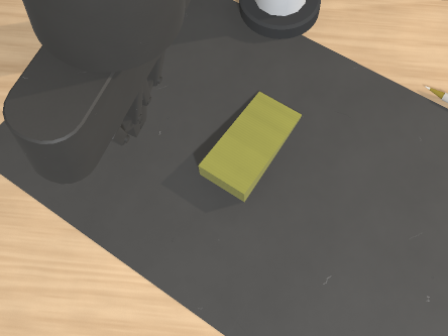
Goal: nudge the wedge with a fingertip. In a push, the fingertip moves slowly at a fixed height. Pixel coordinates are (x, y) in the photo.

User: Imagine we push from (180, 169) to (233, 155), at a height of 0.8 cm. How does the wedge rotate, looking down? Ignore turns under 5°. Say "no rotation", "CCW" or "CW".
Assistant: CCW
